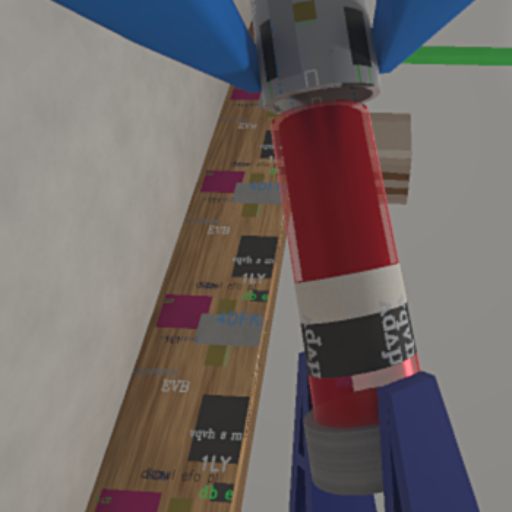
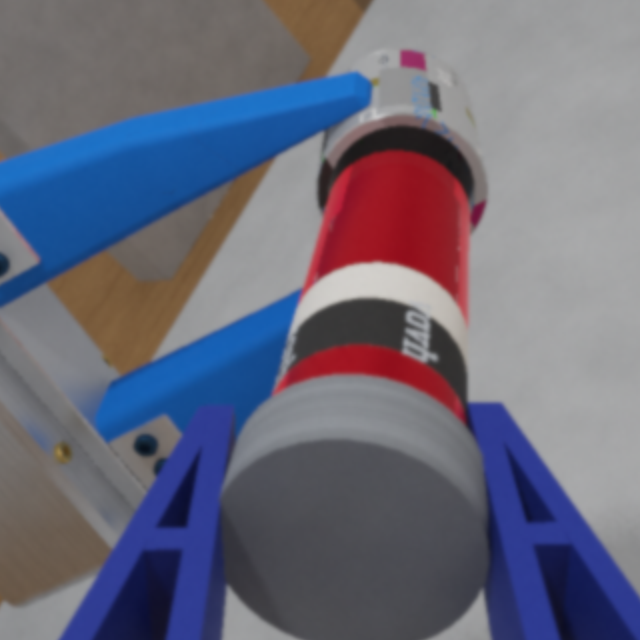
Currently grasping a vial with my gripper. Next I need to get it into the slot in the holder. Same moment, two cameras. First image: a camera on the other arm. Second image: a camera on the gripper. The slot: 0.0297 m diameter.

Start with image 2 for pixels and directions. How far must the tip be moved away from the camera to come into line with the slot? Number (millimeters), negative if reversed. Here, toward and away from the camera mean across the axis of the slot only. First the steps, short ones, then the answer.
Image 2: tip at (398, 213), slot at (401, 193)
Image 1: tip at (319, 114), slot at (323, 100)
Let g be the gap along the axis, d the offset away from image 2's camera, and s the offset to the right in image 2
s ≈ -0.9 mm
In image 2 it looks 4.2 mm out along the axis: 0.43 g + 0.9 d = 4.2
In image 1 it looks 3.8 mm out along the axis: 0.98 g - 0.11 d + 0.19 s = 3.8
Solving: g = 4.3 mm, d = 2.6 mm
=> -2.6
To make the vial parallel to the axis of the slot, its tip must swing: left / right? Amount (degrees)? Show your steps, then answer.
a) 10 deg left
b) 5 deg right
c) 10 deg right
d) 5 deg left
Tip at (398, 213)
50 mm back along its center line: (376, 359)
If it were straight, that would be at (401, 355)
The difference has a component of 25.2 px left
At about 6.37 px/mm, that's 25.2 / 6.37 = 4.0 mm
Its rear end leans asin(4.0 / 50) = 5° that way, so its tip points right
=> d
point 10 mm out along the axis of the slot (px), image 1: (328, 134)
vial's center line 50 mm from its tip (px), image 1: (350, 292)
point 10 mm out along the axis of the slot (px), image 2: (402, 215)
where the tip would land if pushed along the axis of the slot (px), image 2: (398, 204)
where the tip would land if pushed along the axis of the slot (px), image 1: (317, 100)
